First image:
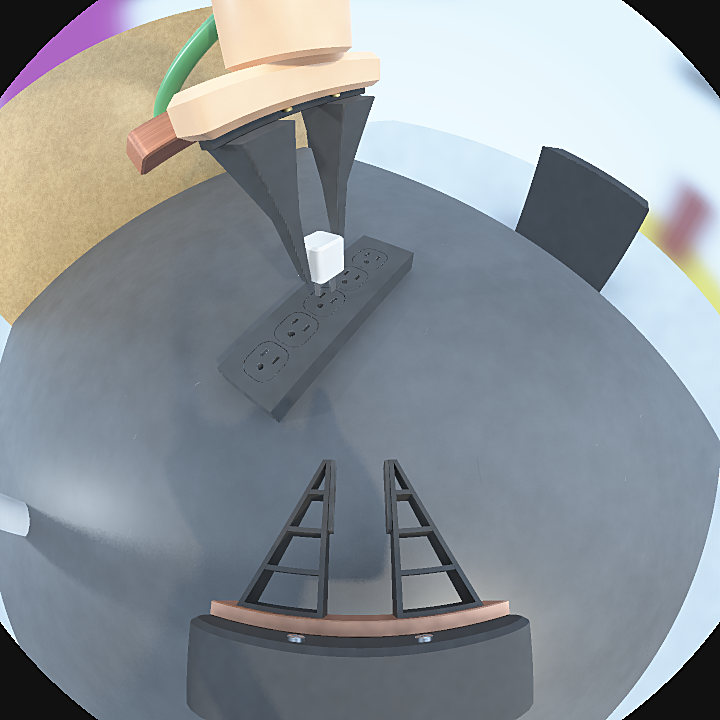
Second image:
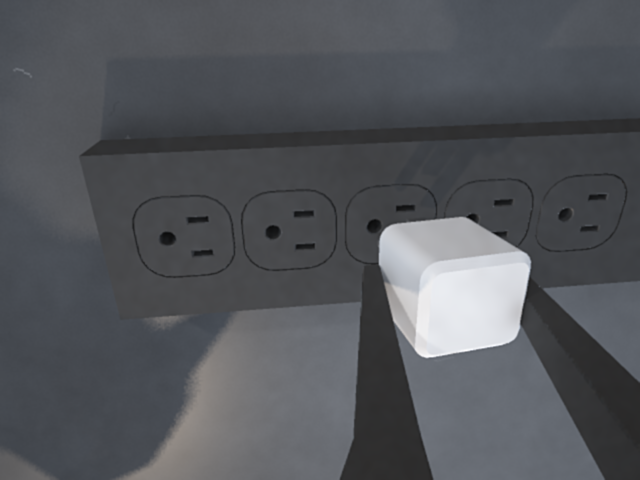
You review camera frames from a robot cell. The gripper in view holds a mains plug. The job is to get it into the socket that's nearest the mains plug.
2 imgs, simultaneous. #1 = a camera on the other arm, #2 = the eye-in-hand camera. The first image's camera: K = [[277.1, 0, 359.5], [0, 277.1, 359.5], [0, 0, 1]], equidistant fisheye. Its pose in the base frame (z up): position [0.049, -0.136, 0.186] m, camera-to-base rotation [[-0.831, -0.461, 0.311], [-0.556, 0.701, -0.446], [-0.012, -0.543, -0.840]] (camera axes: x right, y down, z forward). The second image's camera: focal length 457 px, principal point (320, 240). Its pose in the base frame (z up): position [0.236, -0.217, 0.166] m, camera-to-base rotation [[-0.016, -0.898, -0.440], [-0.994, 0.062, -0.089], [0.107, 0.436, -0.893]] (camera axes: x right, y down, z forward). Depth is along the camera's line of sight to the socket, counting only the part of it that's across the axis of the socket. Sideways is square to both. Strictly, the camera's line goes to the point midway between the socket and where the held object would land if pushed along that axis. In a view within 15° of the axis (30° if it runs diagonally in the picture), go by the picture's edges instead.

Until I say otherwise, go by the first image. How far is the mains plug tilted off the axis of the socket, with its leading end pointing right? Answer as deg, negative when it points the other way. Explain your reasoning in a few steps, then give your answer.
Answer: Leading end at (323, 291)
30 mm back along its center line: (320, 259)
If it were straight, that would be at (318, 262)
The difference has a component of 2.1 px right
At about 1.34 px/mm, that's 2.1 / 1.34 = 1.6 mm
Its back end leans asin(1.6 / 30) = 3° that way, so its leading end points left
So: -3

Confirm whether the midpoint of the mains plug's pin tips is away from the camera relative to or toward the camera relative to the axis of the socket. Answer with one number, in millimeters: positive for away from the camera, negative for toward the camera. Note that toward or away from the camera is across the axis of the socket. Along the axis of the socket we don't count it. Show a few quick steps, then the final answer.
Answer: The first image: leading end at (323, 291), socket at (324, 301)
The second image: leading end at (399, 239), socket at (390, 225)
Let g be the gap along the axis, d the offset away from the first image's camera, and s the offset to the right in the first image
s ≈ 0.2 mm
In the first image it looks 8.0 mm out along the axis: 0.72 g + 0.7 d = 8.0
In the second image it looks 0.2 mm across the axis (right is positive): 0.97 d + 0.24 s = 0.2
Solving: g = 11.0 mm, d = 0.2 mm
So: 0.2

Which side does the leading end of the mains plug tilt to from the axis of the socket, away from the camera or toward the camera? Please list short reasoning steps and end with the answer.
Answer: If it were straight, the mains plug would be seen about 48° from end-on
It's seen about 56° from end-on
Its back end leans 56 - 48 = 8° away from the camera, so its leading end points toward the camera
So: toward

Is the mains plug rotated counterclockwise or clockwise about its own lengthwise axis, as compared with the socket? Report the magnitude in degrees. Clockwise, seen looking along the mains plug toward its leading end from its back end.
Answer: clockwise, 1°
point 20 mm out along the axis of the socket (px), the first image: (321, 283)
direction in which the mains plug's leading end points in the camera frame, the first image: [-0.01, 0.66, 0.75]
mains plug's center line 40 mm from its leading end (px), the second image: (461, 295)
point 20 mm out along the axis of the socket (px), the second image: (406, 251)
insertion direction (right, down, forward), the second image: [-0.11, -0.44, 0.89]
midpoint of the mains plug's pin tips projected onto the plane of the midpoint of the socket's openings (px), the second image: (391, 225)
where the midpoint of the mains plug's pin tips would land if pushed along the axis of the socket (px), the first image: (324, 300)

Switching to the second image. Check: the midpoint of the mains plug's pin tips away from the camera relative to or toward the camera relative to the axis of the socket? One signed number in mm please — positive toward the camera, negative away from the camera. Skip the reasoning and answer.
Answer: -0.1
